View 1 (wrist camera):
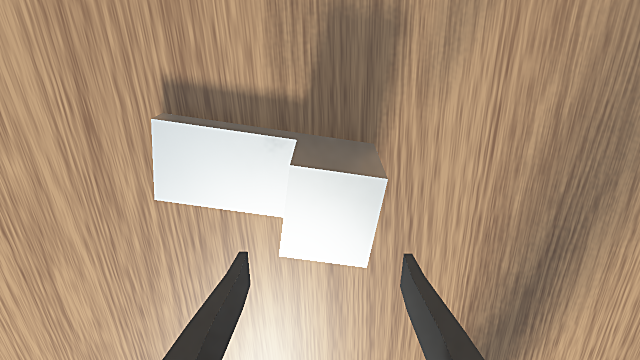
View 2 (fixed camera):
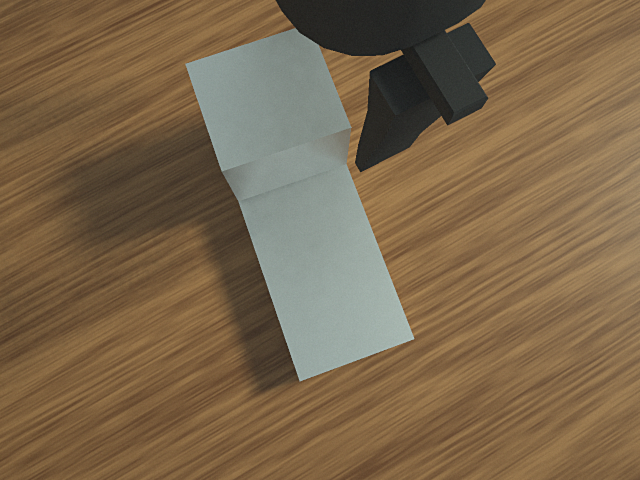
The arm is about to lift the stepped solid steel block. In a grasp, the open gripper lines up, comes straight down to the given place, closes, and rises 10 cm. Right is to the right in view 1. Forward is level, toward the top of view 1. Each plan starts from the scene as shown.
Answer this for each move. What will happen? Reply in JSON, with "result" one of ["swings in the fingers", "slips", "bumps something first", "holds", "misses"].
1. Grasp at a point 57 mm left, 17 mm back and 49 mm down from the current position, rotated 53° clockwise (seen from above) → {"result": "bumps something first"}
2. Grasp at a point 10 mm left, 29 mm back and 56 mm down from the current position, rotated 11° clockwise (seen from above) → {"result": "misses"}
